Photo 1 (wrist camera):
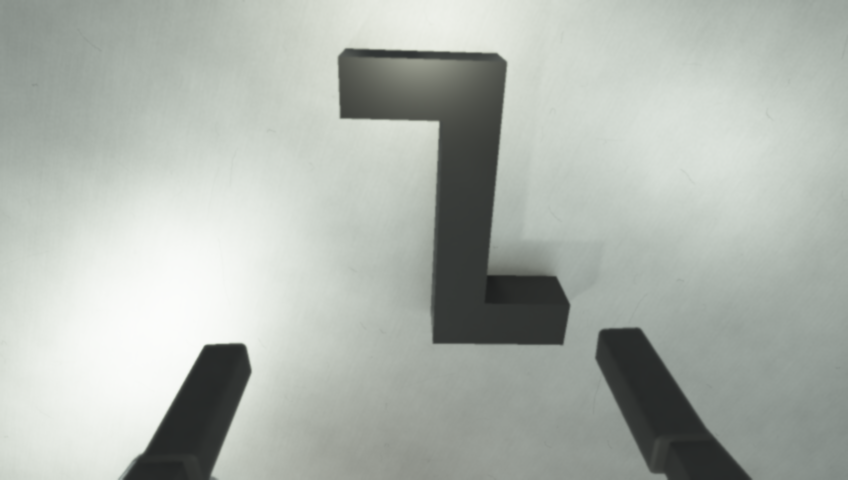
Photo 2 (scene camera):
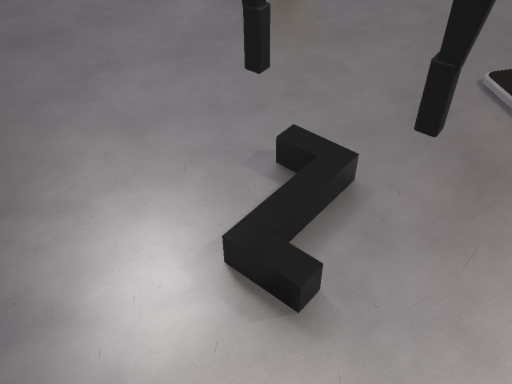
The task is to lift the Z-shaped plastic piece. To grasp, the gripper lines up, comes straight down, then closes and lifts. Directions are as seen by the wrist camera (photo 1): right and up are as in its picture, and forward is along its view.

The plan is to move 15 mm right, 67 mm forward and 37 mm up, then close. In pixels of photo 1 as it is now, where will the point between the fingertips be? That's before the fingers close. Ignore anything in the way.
[467, 206]

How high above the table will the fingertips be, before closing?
9 mm

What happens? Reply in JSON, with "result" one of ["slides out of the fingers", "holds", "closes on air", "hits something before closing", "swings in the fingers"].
{"result": "holds"}

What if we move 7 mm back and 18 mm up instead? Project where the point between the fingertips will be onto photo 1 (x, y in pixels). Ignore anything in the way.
[423, 272]
